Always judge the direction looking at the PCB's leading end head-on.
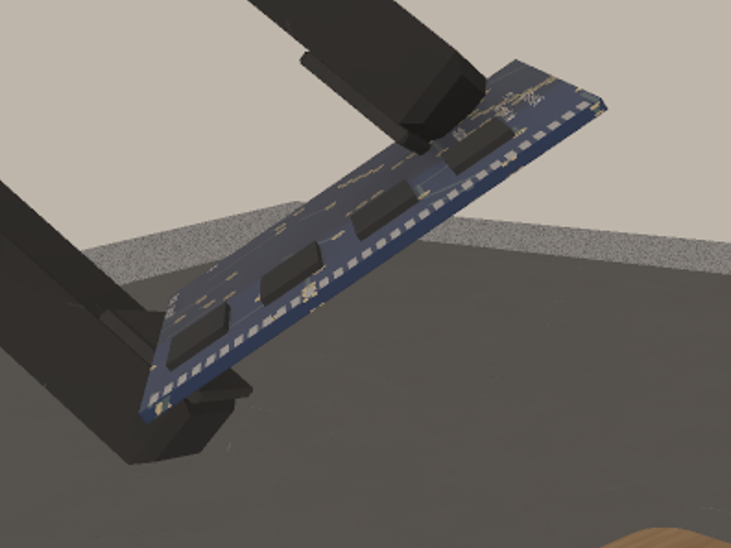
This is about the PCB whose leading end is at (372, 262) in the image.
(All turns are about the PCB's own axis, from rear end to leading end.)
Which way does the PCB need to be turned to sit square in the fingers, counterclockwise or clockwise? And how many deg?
counterclockwise, 17°
